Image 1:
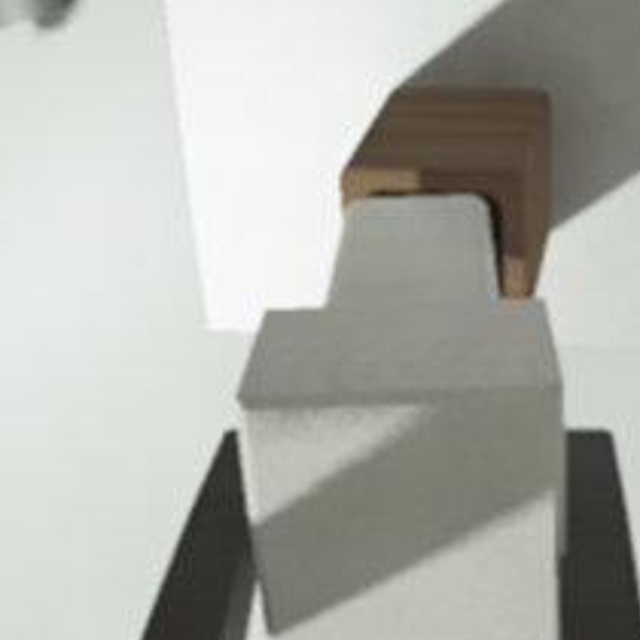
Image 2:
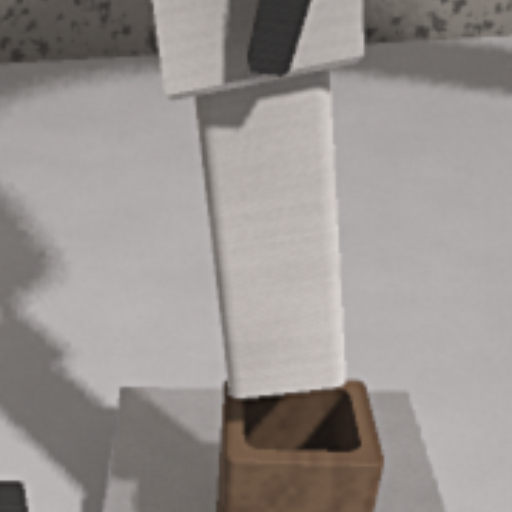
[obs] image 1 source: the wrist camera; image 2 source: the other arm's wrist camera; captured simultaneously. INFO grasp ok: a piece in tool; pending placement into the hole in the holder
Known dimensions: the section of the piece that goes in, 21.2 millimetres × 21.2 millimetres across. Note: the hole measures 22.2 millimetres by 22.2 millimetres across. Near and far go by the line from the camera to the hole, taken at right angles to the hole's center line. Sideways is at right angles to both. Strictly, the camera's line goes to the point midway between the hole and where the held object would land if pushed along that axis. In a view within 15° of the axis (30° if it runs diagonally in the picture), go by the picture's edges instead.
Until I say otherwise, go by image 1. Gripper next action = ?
Swing the piece's tail end 6.4° to the left and 12.1° further from the camera, pivoting on its leading end. Shift the piece 2 mm to the right and 4 mm further from the camera. Then slide it straight in.
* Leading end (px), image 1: (417, 265)
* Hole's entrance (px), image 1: (434, 254)
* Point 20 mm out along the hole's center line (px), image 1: (409, 317)
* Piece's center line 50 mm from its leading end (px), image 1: (411, 408)
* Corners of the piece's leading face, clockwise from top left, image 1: (342, 199), (487, 194), (490, 329), (350, 334)
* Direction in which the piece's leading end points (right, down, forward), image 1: [-0.11, -0.41, 0.91]
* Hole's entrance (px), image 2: (298, 417)
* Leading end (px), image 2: (283, 371)
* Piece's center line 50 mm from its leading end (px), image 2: (260, 102)
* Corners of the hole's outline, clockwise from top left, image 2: (241, 386), (349, 387), (363, 452), (244, 449)
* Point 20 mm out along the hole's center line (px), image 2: (309, 332)
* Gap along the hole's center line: 11 mm
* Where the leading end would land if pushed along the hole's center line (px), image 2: (278, 417)
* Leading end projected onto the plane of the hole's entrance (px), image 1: (431, 232)
